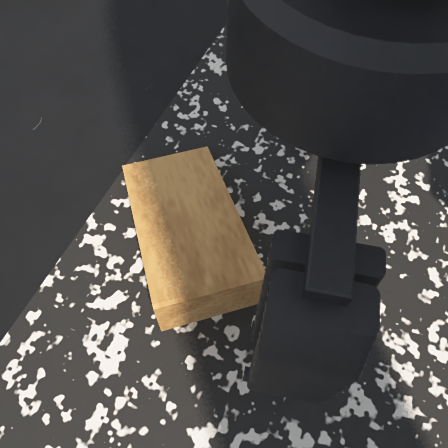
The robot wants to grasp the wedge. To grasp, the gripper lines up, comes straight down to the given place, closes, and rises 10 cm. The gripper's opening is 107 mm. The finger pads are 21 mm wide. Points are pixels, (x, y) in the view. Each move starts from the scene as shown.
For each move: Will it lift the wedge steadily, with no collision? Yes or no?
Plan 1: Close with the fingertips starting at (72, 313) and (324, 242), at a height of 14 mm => Yes
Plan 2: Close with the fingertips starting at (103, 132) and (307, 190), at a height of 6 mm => No
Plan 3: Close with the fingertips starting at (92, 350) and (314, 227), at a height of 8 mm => Yes
